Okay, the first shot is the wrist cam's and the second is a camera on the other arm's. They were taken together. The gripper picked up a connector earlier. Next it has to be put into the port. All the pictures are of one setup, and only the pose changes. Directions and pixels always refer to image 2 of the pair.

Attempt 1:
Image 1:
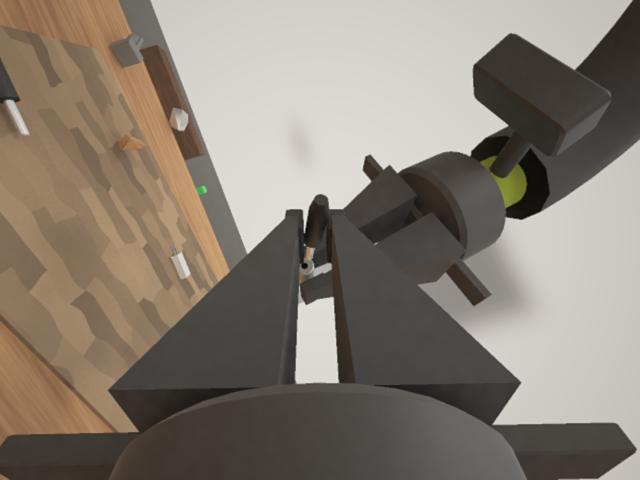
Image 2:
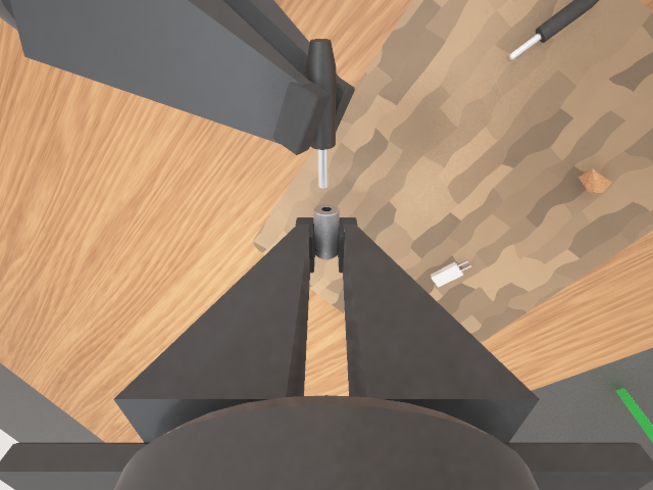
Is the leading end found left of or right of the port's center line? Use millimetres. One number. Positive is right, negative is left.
-1

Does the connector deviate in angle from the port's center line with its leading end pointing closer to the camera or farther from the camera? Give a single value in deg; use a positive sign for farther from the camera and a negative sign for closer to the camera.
8

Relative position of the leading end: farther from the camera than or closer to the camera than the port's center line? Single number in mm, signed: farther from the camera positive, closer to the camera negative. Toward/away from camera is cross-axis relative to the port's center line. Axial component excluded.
-2

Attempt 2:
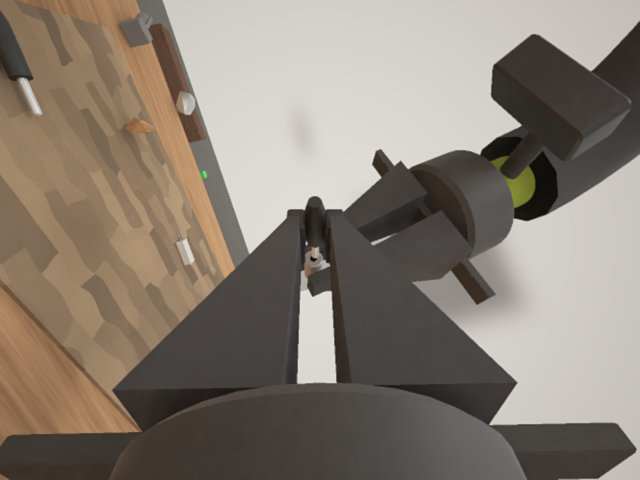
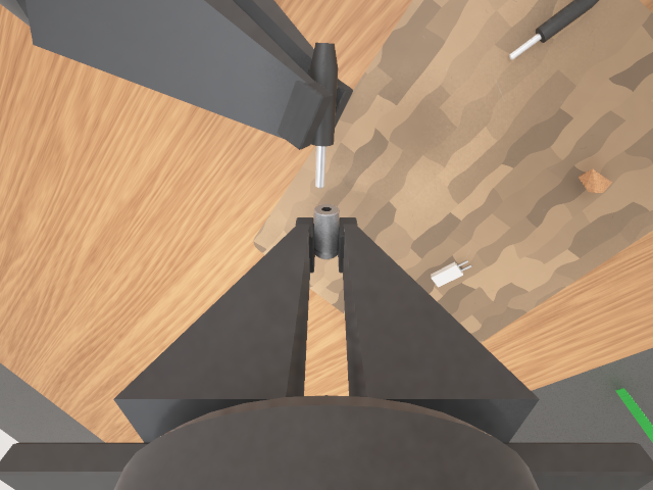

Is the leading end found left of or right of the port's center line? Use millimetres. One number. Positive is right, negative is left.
-3

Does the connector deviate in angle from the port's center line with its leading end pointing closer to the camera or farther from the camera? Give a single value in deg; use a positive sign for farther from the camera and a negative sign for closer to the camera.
-1

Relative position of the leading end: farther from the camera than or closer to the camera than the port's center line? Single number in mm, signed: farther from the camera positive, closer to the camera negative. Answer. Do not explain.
0

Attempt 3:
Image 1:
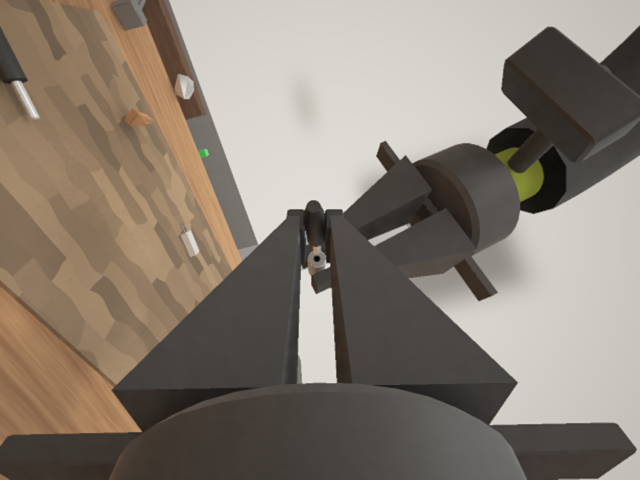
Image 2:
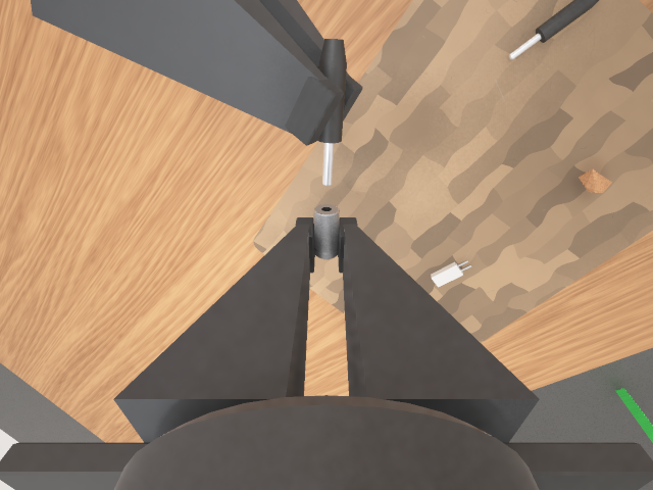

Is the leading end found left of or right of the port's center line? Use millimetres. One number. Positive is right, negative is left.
0

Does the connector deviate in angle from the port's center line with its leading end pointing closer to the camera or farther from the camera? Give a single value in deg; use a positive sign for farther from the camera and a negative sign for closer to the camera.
-2

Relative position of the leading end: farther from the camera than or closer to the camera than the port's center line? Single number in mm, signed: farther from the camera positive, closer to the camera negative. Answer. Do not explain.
0

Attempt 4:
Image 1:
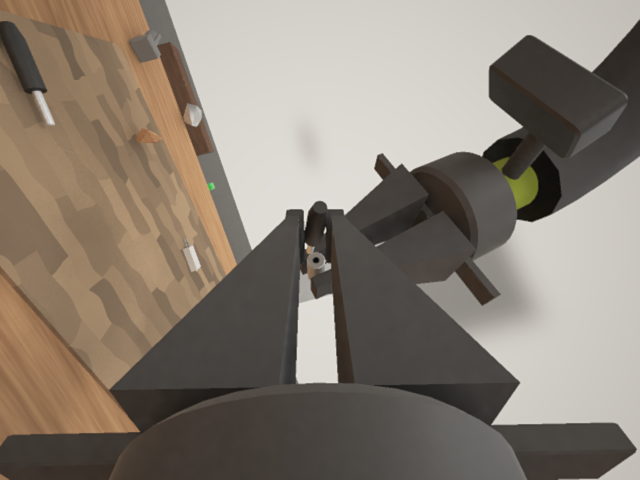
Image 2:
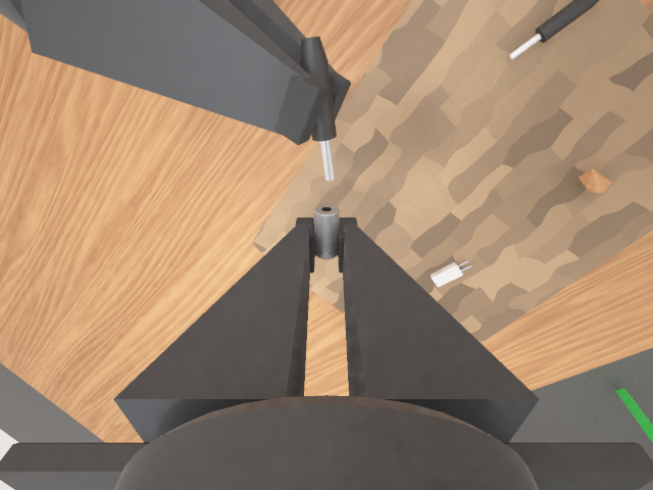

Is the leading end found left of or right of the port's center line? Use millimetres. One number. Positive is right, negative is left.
2

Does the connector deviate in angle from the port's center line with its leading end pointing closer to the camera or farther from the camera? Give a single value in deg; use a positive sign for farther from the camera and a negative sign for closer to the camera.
3

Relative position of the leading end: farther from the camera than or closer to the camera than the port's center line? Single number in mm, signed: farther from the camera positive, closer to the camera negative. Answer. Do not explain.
3

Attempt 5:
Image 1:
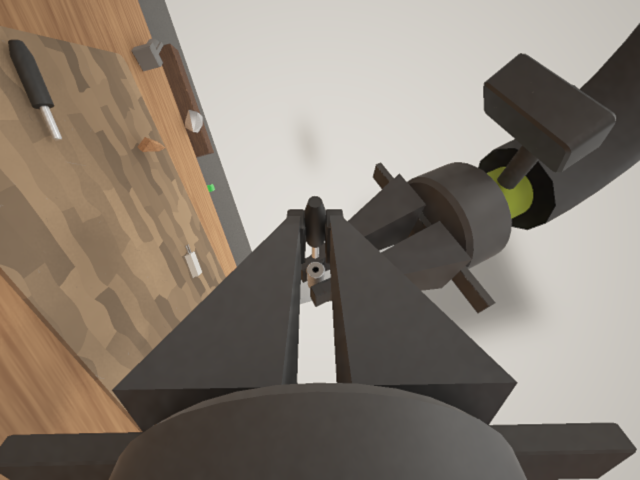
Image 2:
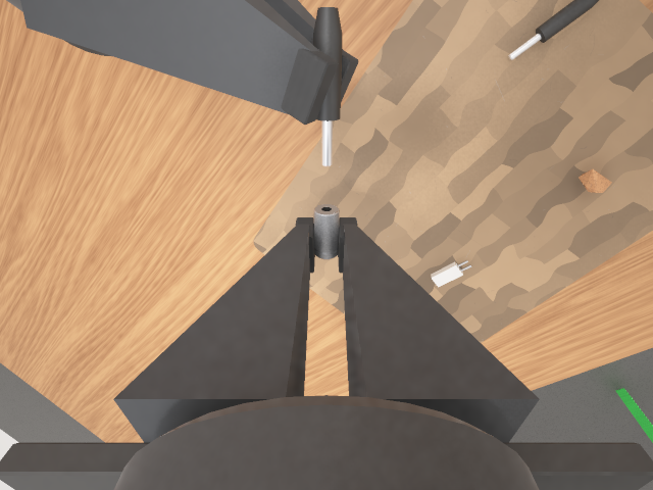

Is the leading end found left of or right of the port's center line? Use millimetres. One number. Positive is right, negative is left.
0

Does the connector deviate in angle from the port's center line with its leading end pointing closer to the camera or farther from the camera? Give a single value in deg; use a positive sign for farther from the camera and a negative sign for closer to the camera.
0

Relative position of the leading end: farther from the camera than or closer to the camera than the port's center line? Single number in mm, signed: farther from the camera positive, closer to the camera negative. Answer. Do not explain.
0

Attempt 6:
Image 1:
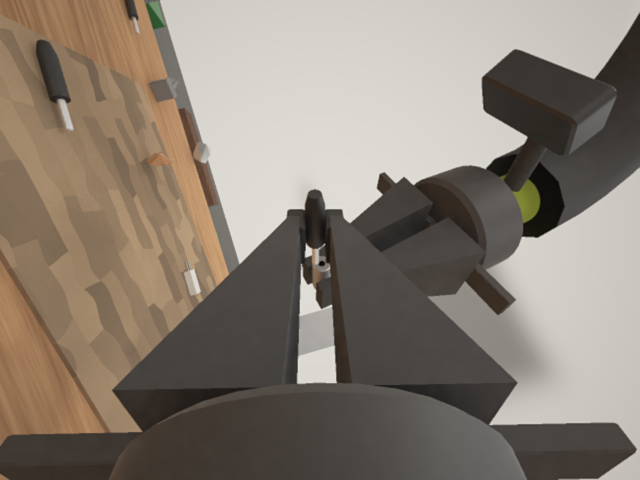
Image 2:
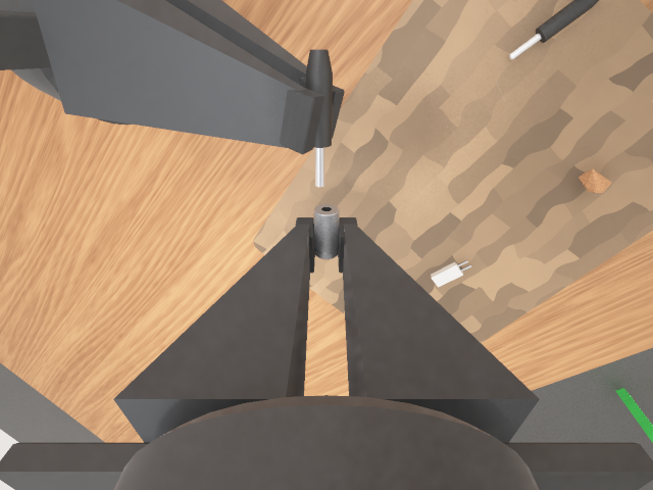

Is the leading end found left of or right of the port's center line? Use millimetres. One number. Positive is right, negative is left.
-3

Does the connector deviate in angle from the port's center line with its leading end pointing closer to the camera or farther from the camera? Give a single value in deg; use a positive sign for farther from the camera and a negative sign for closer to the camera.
0

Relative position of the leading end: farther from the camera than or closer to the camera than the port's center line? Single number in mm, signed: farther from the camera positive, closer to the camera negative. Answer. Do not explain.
5
